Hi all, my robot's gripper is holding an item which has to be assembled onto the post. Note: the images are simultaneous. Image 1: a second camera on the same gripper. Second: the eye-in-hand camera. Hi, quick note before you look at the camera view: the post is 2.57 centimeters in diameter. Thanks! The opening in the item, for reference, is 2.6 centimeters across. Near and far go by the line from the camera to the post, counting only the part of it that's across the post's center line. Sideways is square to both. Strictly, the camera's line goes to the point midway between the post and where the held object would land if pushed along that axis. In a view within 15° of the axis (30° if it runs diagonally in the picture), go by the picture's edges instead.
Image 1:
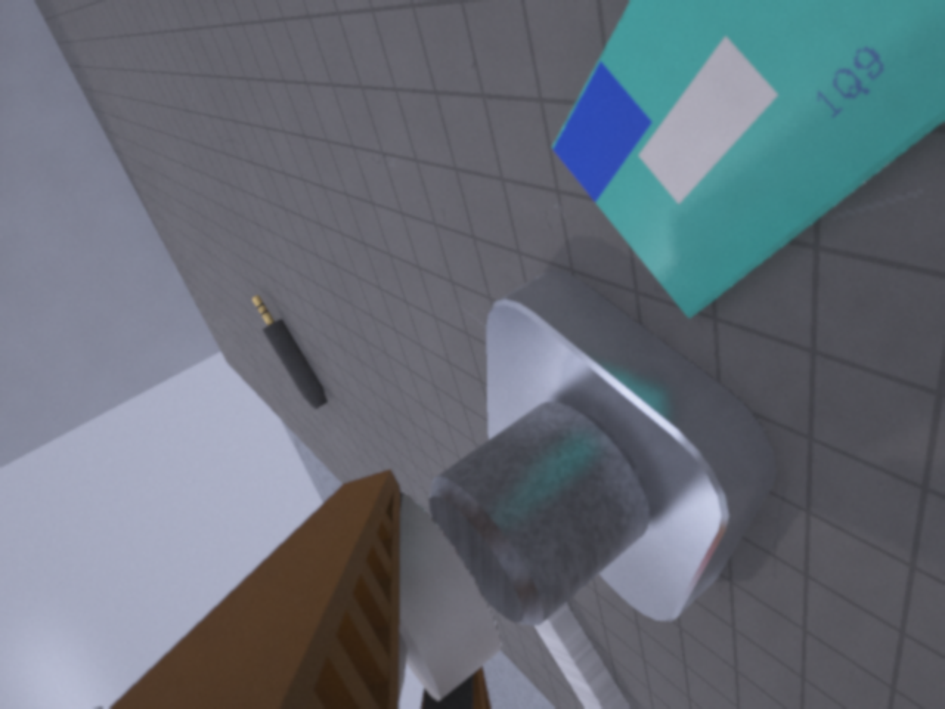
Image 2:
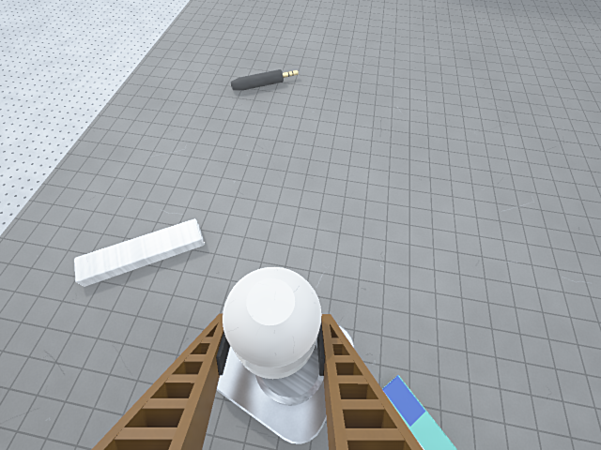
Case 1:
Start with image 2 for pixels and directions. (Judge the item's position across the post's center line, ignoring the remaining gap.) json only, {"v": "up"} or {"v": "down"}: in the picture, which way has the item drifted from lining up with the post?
{"v": "up"}
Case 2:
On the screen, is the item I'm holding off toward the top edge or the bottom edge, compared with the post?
top
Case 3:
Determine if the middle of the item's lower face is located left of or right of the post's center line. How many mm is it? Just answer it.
left, 5.6 mm
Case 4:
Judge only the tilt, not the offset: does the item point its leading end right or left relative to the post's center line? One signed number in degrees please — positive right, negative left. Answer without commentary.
-1.3
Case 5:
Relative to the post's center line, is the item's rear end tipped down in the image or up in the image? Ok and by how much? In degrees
up, 1.4 deg
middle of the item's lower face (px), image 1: (443, 568)
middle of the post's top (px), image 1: (473, 558)
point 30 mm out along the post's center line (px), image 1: (291, 700)
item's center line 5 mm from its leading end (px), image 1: (417, 587)
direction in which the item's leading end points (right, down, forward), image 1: [0.80, -0.47, 0.38]
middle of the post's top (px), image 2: (290, 362)
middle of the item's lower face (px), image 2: (275, 333)
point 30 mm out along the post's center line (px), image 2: (288, 346)
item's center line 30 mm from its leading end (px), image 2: (271, 307)
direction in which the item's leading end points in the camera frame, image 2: [-0.04, 0.54, 0.84]
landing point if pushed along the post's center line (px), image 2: (275, 334)
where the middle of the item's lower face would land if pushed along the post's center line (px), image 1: (454, 560)
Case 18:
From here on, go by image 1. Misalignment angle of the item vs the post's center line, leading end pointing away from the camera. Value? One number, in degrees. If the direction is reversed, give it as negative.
-0.3
